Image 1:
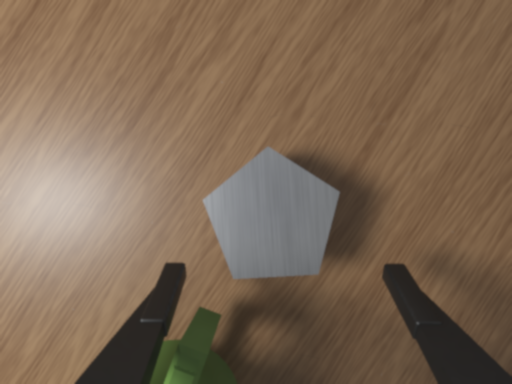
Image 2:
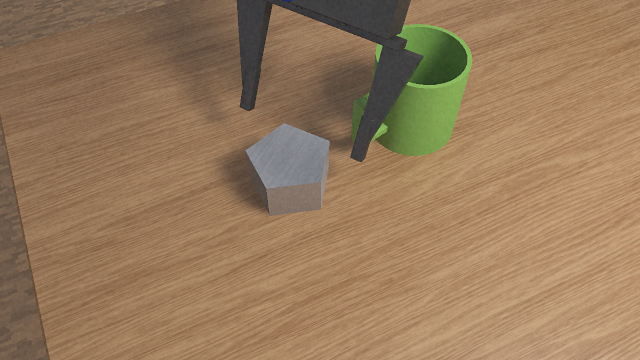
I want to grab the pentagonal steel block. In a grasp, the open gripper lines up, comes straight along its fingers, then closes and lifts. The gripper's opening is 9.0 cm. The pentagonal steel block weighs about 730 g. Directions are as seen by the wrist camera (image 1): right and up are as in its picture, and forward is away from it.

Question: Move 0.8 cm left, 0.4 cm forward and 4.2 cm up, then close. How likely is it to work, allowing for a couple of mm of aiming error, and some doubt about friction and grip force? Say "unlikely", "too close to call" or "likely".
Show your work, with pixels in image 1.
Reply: Open fingertips: (171, 178) and (362, 178)
Their height above the table: 3.3 cm
Way in: clear.
The fingers overlap it by 0.4 cm from their tips.
They meet a corner or a slope.
That's too steep for friction to hold.
Answer: unlikely

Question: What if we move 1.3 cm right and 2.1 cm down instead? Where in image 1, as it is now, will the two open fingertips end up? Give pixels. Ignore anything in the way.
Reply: (213, 316) and (410, 317)

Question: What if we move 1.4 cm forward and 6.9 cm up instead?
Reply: (192, 126) and (371, 126)

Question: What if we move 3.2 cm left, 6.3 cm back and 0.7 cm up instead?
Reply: (18, 297) and (353, 299)
